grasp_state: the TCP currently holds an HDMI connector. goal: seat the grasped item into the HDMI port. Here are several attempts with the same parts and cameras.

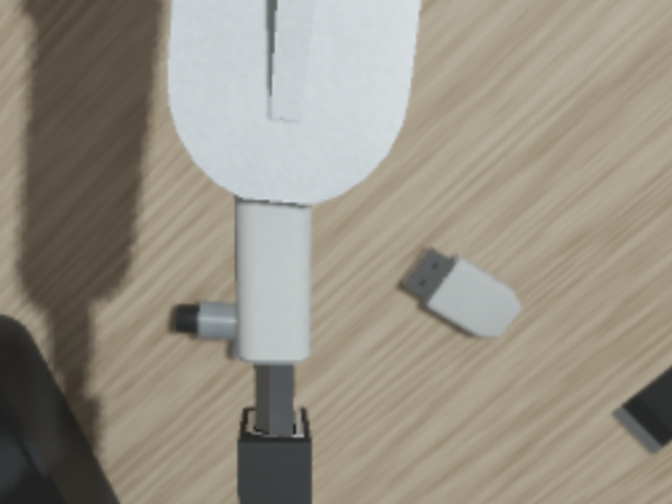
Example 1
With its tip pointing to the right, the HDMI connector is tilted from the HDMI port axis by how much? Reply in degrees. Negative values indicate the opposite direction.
0

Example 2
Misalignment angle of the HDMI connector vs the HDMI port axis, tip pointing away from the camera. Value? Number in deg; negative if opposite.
8
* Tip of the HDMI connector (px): (275, 414)

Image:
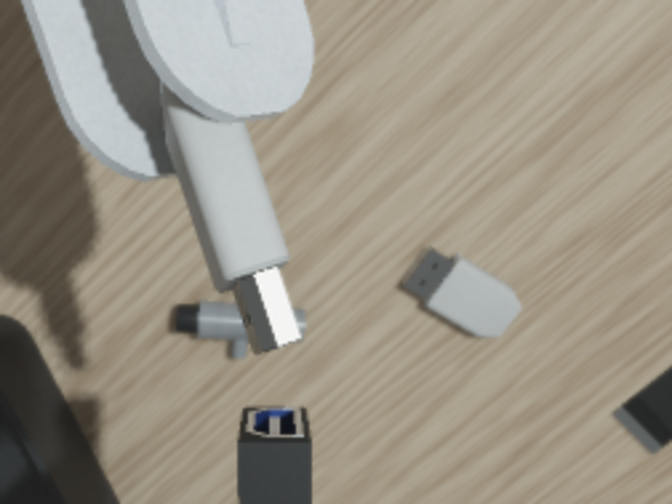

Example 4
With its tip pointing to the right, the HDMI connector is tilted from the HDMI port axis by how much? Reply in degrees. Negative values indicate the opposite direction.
18

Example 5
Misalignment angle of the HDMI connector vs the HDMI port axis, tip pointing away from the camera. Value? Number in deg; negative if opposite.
-9
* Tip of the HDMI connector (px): (275, 348)

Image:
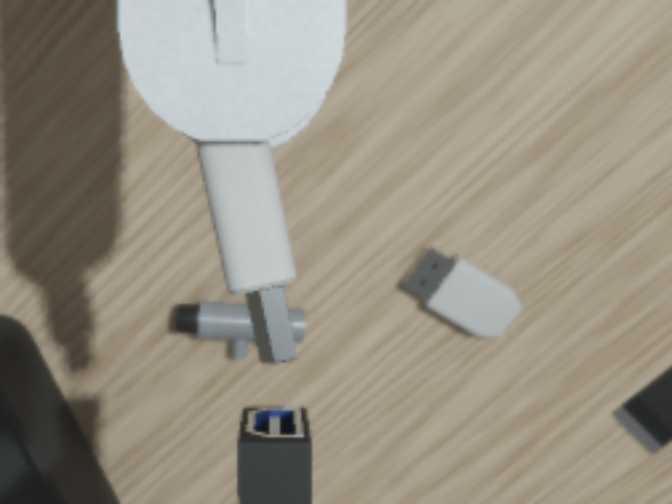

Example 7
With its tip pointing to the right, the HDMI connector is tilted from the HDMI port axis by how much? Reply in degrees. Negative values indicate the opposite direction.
12

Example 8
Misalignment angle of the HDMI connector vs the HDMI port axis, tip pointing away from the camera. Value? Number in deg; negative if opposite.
1
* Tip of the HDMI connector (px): (278, 353)

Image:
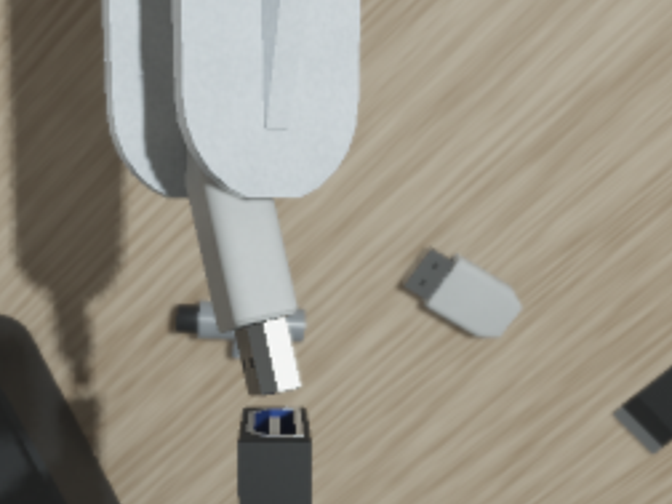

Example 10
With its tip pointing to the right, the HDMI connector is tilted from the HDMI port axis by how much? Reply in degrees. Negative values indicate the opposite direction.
12

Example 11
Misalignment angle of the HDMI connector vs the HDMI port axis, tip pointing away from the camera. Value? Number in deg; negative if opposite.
-9
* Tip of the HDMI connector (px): (271, 392)
